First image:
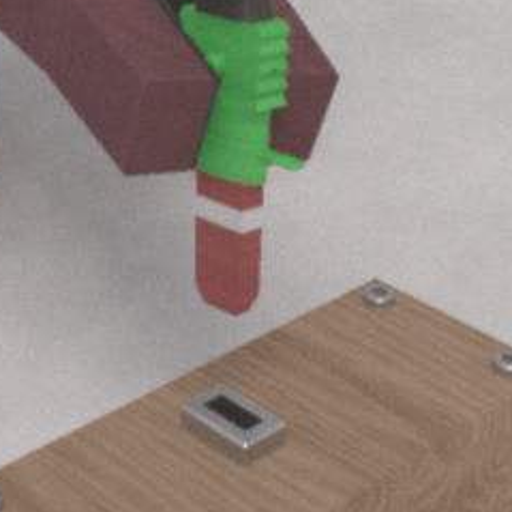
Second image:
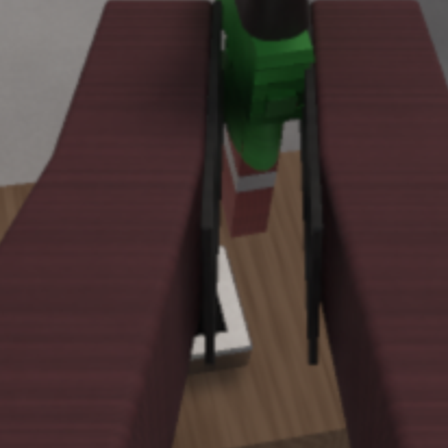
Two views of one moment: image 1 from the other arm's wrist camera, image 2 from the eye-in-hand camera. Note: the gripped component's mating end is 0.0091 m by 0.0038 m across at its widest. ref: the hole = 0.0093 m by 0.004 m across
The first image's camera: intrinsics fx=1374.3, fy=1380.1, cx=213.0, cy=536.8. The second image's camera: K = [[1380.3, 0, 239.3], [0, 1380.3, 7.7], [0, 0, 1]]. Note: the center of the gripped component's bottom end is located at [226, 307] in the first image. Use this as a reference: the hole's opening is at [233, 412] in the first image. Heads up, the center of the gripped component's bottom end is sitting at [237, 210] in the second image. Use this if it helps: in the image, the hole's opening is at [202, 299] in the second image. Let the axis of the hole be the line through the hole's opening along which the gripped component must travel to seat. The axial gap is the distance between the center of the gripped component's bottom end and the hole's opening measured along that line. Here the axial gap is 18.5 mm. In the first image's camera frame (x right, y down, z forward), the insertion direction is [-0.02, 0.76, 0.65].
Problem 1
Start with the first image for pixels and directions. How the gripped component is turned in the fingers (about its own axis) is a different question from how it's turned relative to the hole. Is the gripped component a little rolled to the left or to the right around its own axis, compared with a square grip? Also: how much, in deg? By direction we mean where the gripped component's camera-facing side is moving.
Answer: right, 13°
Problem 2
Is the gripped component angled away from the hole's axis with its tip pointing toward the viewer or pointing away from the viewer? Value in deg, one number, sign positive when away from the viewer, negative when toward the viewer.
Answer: -7
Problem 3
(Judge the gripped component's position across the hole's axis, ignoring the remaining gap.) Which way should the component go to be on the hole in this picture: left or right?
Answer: right
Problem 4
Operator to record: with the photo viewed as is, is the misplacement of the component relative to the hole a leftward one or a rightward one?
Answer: Leftward
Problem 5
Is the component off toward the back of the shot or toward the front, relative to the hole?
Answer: Toward the front
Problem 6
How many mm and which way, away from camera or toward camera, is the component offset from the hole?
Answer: 0.9 mm toward the camera.
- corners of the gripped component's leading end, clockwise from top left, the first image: [203, 302], [217, 297], [248, 311], [234, 316]
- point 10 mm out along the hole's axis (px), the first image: [235, 355]
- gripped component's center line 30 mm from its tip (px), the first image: [231, 87]
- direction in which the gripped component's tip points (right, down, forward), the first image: [-0.02, 0.84, 0.55]
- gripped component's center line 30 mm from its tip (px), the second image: [258, 49]
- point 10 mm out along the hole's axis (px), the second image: [212, 252]
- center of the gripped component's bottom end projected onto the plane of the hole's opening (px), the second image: [217, 300]
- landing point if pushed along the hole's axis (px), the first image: [222, 415]
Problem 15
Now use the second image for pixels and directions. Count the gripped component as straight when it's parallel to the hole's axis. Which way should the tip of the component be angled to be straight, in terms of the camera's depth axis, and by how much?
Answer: Toward the camera, 7°
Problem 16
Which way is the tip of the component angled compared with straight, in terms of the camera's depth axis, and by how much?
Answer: Away from the camera, 7°
